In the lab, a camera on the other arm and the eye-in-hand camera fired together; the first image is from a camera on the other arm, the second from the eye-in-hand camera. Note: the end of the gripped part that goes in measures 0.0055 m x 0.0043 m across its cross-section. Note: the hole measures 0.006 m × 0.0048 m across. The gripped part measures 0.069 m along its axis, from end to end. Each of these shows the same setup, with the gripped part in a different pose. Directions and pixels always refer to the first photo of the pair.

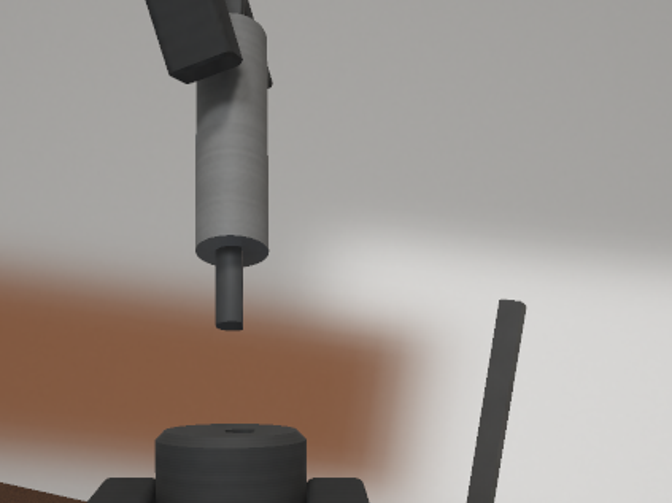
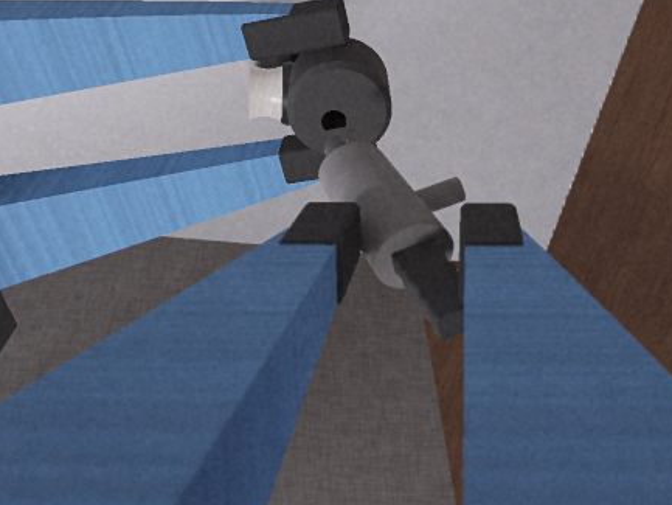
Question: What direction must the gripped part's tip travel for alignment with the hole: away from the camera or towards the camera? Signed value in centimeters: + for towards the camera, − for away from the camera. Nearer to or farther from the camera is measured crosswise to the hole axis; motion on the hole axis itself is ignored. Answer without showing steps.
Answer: 0.09
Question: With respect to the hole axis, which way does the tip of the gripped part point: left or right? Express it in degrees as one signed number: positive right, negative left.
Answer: 0
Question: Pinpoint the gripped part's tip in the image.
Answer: (232, 326)
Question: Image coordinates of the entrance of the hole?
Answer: (243, 431)
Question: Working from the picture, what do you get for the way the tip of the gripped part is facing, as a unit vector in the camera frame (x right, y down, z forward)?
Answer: [0.01, 0.99, -0.15]

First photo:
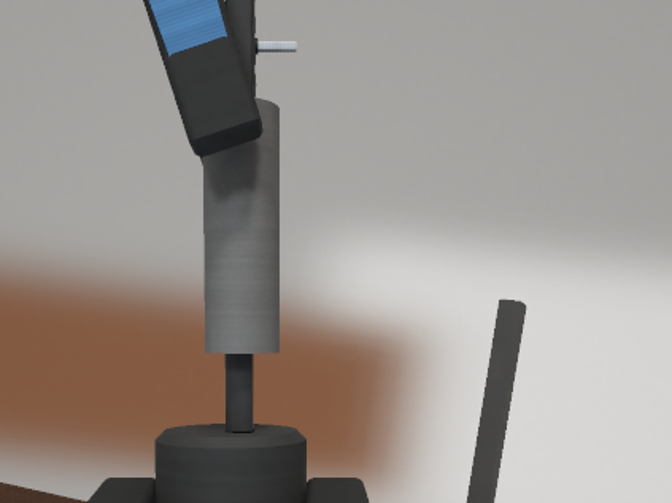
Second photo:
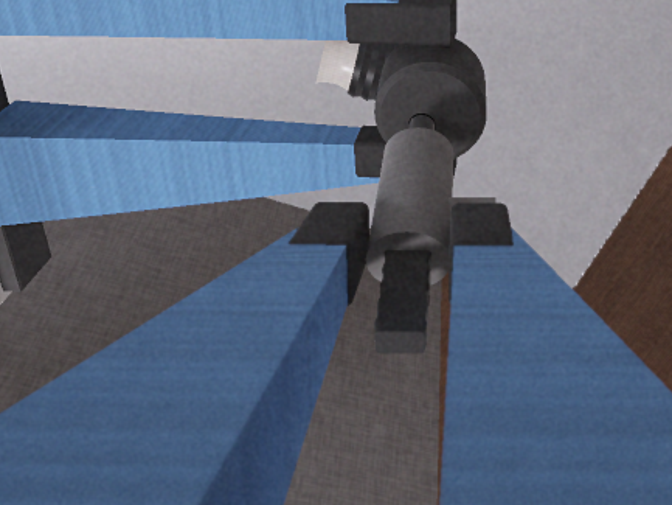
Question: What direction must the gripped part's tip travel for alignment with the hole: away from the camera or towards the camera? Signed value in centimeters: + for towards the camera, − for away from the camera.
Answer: 0.00
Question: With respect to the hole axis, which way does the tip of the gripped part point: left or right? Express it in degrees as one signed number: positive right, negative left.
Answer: 0
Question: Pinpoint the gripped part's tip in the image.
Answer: (243, 430)
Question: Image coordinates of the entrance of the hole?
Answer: (243, 431)
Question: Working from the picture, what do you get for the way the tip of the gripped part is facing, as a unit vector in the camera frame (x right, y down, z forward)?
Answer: [0.00, 0.99, 0.12]

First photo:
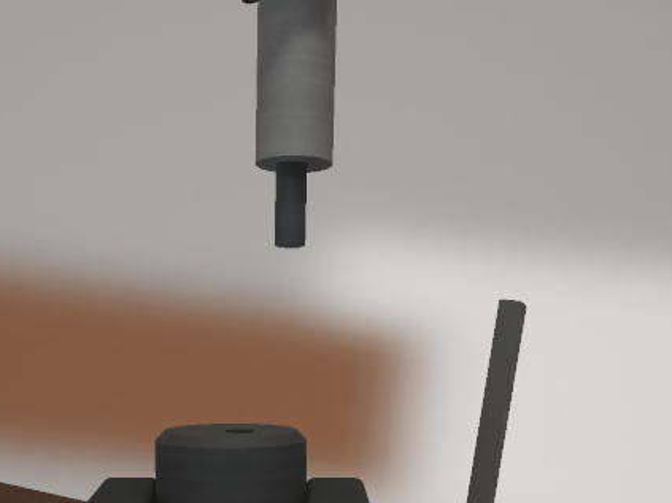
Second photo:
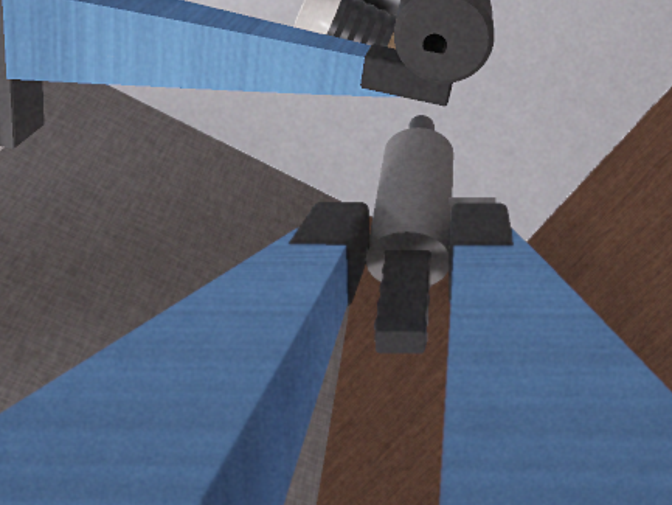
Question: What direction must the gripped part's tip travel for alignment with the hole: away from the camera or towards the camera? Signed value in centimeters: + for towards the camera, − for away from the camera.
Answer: -0.08
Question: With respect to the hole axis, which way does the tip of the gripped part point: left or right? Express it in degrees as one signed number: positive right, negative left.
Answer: -1
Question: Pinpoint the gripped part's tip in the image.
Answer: (292, 246)
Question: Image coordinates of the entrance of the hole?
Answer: (243, 431)
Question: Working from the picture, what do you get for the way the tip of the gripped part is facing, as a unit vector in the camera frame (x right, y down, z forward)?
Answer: [-0.02, 0.99, 0.12]

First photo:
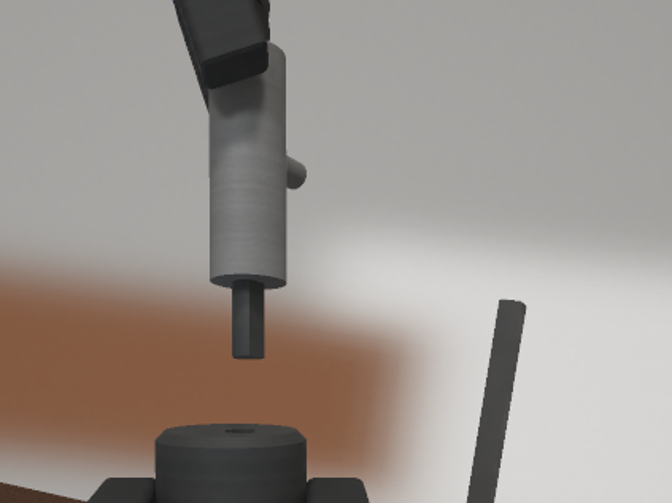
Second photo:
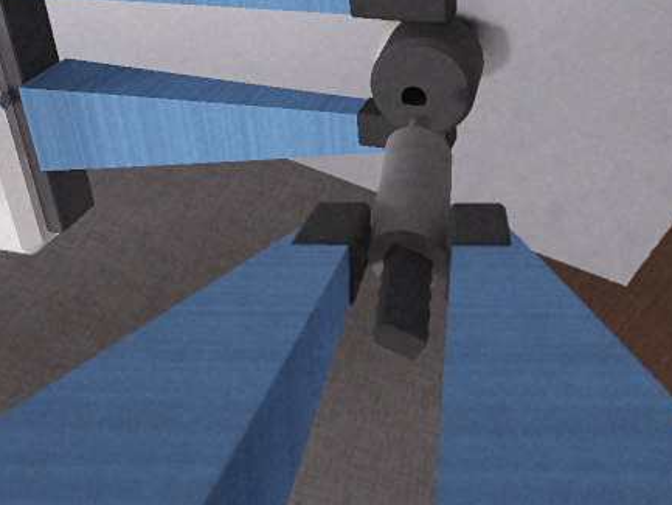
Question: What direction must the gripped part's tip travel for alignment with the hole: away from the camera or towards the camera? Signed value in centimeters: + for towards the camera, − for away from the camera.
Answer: 0.39
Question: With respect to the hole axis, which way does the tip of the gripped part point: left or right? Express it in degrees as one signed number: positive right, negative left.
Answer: 0
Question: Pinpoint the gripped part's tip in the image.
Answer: (249, 357)
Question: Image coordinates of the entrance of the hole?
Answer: (243, 431)
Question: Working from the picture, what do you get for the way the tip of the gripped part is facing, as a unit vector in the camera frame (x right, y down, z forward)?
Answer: [0.01, 1.00, -0.01]
